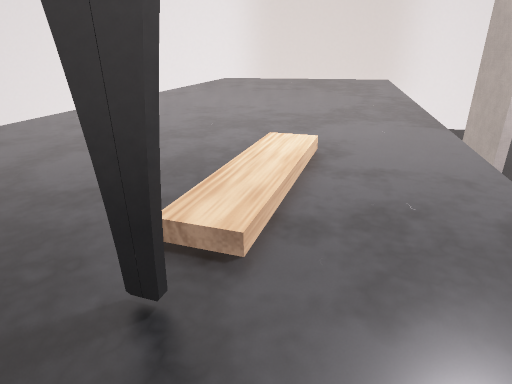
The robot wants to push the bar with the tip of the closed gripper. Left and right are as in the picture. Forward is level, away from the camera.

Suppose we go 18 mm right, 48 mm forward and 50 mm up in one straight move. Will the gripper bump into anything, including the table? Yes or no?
No
